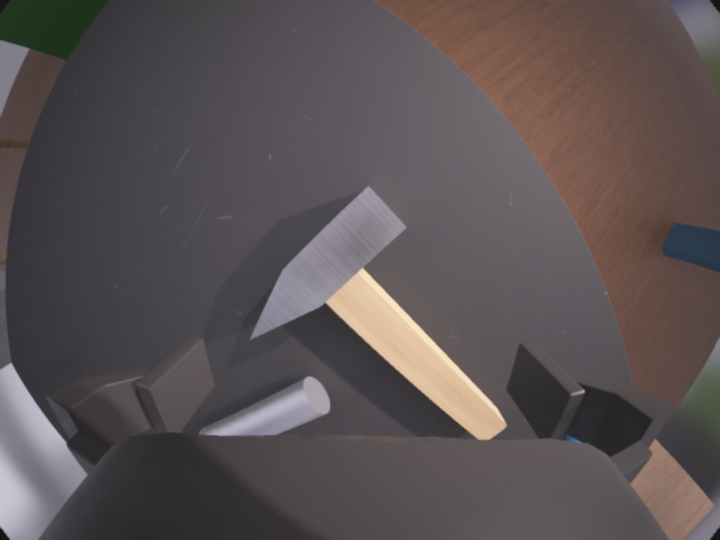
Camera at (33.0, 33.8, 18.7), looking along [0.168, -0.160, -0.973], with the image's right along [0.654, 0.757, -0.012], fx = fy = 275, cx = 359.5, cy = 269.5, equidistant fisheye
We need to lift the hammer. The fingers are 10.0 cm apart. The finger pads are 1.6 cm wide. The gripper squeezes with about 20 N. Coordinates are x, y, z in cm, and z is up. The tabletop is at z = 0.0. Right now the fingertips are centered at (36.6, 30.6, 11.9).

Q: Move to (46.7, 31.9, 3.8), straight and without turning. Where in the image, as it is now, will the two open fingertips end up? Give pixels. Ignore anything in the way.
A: (400, 387) and (527, 375)

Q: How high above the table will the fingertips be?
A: 3.8 cm

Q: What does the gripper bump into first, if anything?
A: Nothing
